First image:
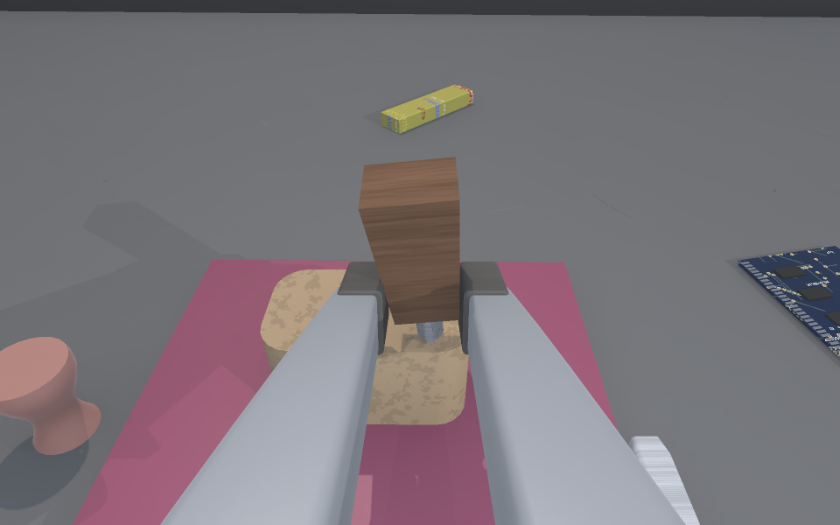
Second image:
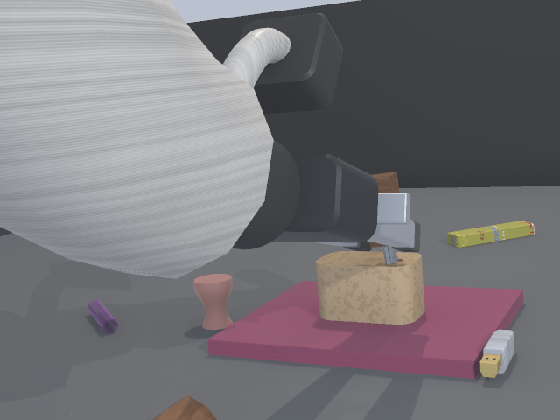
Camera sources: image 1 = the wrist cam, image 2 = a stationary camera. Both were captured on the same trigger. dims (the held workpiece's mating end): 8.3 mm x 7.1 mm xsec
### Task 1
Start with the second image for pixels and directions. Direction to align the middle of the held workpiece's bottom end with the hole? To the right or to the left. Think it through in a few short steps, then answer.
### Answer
Tip at (391, 262), hole at (396, 260)
Gap along the axis ≈ 1.0 mm
Pushed straight in, it lands at (391, 263)
Its miss has a component of 5.1 px to the left
Scale that way ≈ 1.8 px/mm
Offset = 5.1 / 1.8 = 2.8 mm
So: Right

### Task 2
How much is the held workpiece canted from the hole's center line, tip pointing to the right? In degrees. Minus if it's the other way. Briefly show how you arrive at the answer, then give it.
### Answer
Tip at (391, 262)
30 mm back along its center line: (381, 210)
If it were straight, that would be at (388, 208)
The difference has a component of 6.5 px to the left
At about 1.84 px/mm, that's 6.5 / 1.84 = 3.5 mm
Its top leans asin(3.5 / 30) = 7° that way, so its tip points to the right
So: 7

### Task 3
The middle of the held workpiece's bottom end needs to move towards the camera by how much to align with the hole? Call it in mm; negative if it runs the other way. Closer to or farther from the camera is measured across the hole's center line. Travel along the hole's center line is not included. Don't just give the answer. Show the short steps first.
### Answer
The second image: tip at (391, 262), hole at (396, 260)
The first image: tip at (430, 331), hole at (431, 314)
Let g be the gap along the axis, d the offset away from the second image's camera, and s the offset to the right in the second image
s ≈ -2.8 mm
In the second image it looks -0.7 mm out along the axis: 0.97 g + 0.24 d = -0.7
In the first image it looks -4.6 mm out along the axis: 0.71 g + 0.66 d + 0.25 s = -4.6
Solving: g = 1.0 mm, d = -7.0 mm
So: -7.0

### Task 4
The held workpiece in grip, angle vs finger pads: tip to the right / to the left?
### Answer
Right
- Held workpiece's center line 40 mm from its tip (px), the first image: (414, 215)
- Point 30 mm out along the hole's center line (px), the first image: (432, 227)
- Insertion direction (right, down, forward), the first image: [0.00, 0.78, 0.63]
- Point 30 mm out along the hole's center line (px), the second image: (393, 208)
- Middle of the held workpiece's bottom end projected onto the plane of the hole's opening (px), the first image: (430, 333)

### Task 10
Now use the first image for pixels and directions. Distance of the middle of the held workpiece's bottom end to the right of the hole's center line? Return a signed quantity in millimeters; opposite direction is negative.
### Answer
-0.2
